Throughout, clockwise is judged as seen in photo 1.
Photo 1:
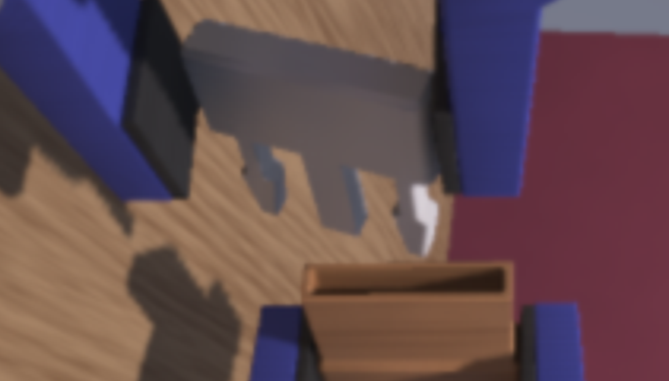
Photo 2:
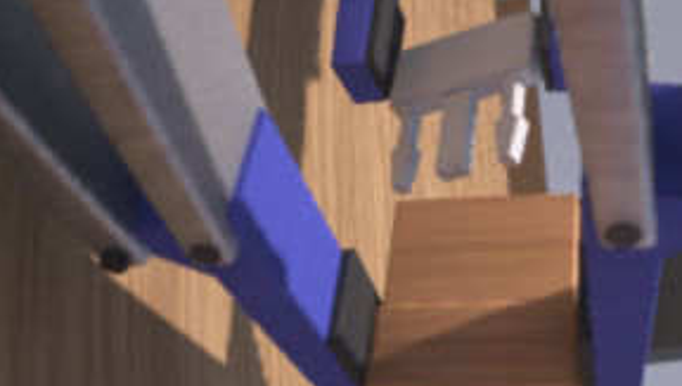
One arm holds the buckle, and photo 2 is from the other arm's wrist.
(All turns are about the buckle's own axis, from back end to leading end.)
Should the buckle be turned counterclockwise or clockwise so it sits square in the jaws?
Counterclockwise
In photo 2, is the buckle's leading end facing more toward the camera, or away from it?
Toward
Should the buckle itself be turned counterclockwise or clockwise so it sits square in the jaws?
Counterclockwise
